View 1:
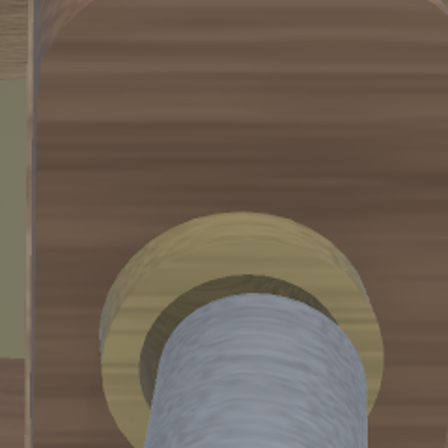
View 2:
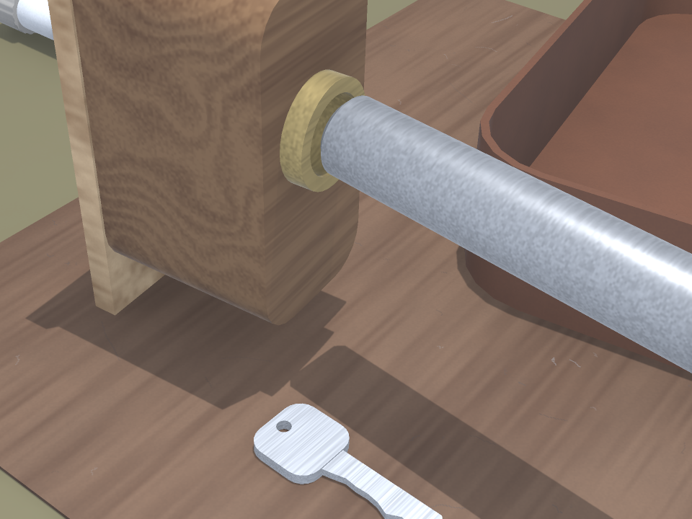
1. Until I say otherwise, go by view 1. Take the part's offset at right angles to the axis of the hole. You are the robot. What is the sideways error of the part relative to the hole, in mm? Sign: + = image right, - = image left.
+2 mm
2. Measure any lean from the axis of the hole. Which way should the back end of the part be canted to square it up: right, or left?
It should be canted right.
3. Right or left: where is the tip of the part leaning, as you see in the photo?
right
